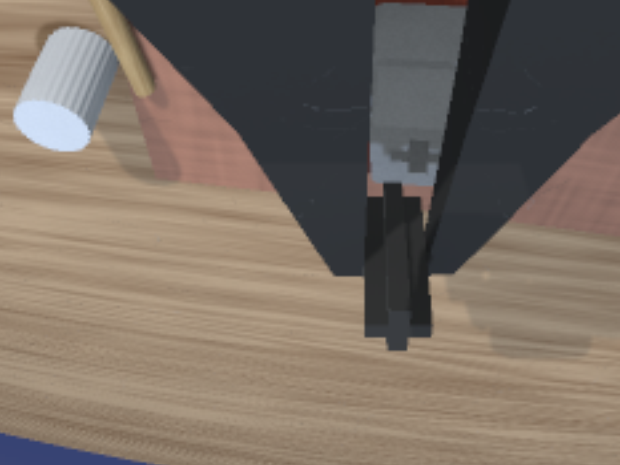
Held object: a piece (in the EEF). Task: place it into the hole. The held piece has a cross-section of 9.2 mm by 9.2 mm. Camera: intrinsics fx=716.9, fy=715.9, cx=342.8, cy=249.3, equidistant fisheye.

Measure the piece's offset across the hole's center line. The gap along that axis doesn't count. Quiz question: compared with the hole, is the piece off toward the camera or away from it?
Toward it

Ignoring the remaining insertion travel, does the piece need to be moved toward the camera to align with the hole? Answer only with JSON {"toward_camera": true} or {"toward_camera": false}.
{"toward_camera": false}

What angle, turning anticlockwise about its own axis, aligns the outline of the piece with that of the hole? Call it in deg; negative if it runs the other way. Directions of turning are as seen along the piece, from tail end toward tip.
2

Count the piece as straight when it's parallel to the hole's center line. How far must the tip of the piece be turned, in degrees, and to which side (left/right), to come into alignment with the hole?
6 degrees, right

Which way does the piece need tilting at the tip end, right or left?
Right

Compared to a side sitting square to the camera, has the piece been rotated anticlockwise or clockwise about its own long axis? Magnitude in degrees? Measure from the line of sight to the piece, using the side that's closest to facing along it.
clockwise, 4°

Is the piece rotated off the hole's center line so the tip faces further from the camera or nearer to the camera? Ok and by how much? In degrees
further, 14°
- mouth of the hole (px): [418, 158]
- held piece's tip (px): [391, 202]
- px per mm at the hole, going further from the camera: 3.4
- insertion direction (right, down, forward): [0.11, -0.87, 0.48]
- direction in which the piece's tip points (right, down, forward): [0.01, -0.73, 0.68]
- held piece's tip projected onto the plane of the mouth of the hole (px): [396, 144]
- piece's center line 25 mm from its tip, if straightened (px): [377, 348]
